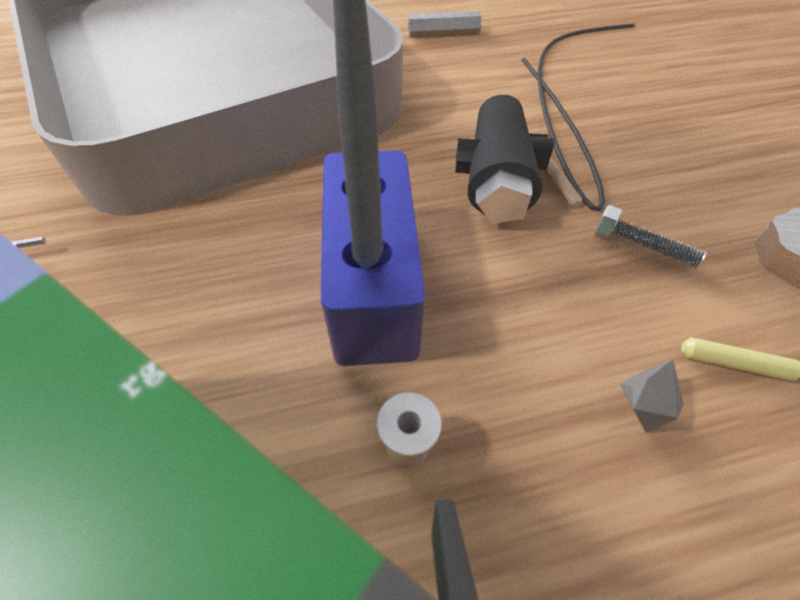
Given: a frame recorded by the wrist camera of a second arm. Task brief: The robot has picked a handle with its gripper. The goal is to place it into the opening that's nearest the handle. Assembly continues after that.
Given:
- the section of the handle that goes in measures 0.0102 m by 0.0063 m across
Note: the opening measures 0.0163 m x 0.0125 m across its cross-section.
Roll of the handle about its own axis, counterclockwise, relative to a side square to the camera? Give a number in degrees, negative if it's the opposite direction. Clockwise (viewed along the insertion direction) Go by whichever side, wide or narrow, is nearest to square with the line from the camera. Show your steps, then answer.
Across its lower end, its midline runs from (361, 266) to (376, 258)
Square to the camera, that would run from (359, 263) to (378, 261)
So it's rolled about 36° counterclockwise
=> 36
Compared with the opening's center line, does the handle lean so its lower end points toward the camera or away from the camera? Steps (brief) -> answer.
If it were straight, the handle would be seen about 39° from end-on
It's seen about 49° from end-on
Its rear end leans 49 - 39 = 10° away from the camera, so its lower end points toward the camera
=> Toward
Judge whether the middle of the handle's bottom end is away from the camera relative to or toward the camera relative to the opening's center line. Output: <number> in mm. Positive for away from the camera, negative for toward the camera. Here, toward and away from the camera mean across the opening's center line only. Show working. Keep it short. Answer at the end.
Lower end at (368, 262), opening at (367, 253)
Gap along the axis ≈ 0.5 mm
Pushed straight in, it lands at (369, 263)
Its miss has a component of 10.3 px toward the camera
Scale that way ≈ 2.4 px/mm
Offset = 10.3 / 2.4 = 4.3 mm
=> -4.3
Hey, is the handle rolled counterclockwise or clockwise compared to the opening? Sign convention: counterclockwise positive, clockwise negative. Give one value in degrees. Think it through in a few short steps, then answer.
Across its lower end, its midline runs from (361, 266) to (376, 258)
Matched to the opening, that would run from (359, 262) to (378, 261)
So it's rolled about 37° counterclockwise
=> 37
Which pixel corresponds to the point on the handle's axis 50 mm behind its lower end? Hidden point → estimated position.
(357, 106)
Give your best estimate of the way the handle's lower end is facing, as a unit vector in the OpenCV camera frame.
[0.01, 0.70, 0.71]
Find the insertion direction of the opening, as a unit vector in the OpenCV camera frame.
[0.00, 0.58, 0.82]
